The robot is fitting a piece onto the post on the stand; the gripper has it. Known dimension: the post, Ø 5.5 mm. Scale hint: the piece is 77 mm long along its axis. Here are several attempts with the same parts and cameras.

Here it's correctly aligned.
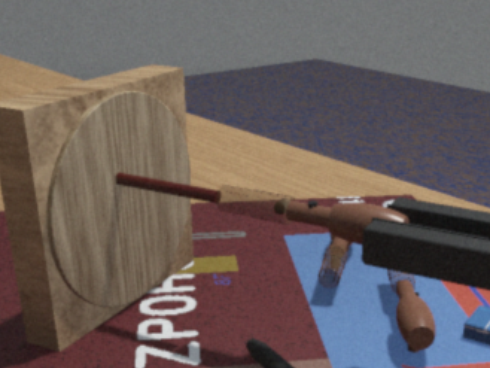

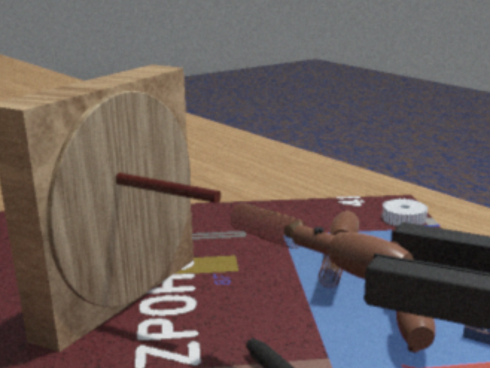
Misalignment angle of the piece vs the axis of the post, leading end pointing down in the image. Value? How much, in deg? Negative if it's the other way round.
-5
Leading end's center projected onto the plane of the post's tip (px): x=212, y=210

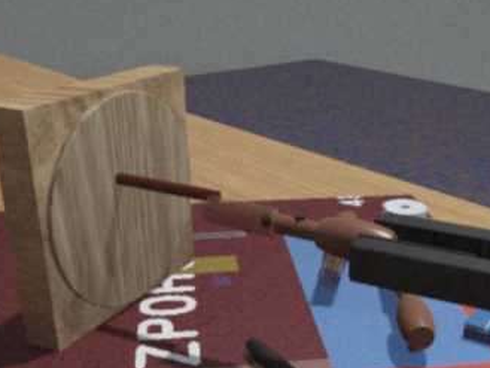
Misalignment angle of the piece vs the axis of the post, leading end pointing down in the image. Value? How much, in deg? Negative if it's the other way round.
-1
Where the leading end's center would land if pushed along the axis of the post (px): x=208, y=208

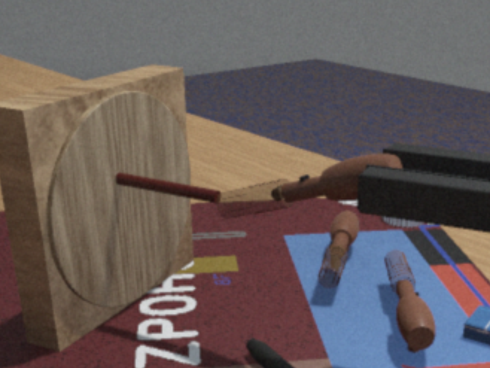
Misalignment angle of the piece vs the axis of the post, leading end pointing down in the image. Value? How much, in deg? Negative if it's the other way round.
18
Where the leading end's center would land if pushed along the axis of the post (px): x=218, y=204

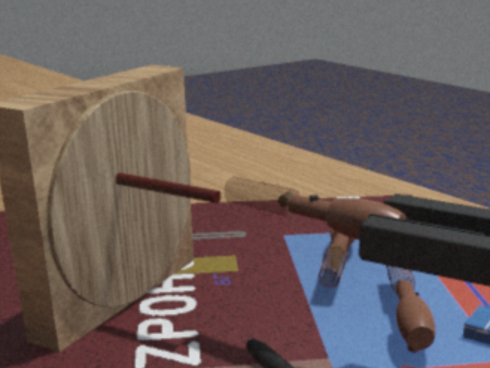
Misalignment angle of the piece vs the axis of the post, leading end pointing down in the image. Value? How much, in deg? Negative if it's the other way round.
-3
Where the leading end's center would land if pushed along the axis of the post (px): x=229, y=188

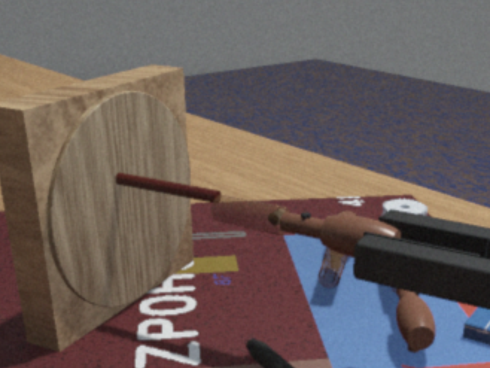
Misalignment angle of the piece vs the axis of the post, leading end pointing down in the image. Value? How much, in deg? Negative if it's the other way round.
-1
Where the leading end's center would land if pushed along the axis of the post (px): x=217, y=207

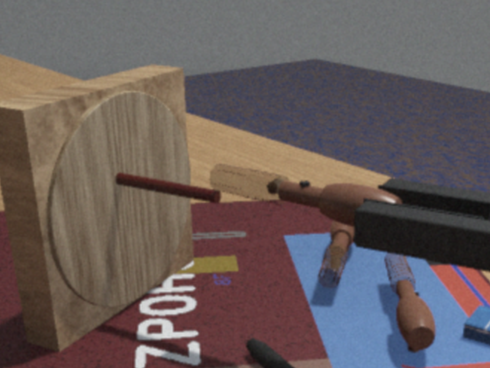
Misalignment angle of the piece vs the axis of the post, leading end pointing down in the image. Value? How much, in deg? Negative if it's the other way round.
-2
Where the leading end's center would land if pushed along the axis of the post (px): x=216, y=176

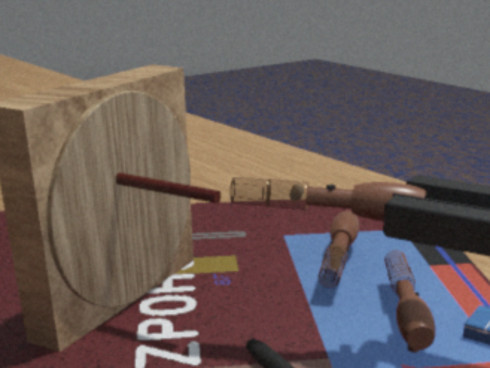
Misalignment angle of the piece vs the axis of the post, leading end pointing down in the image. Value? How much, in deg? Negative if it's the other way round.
6
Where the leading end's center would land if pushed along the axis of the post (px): x=221, y=188
